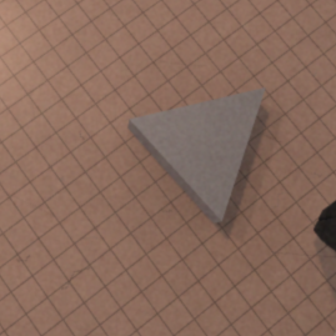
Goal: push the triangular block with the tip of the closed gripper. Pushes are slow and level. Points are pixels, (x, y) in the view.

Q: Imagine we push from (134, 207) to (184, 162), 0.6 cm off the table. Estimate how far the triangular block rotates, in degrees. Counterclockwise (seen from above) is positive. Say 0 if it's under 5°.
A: 0
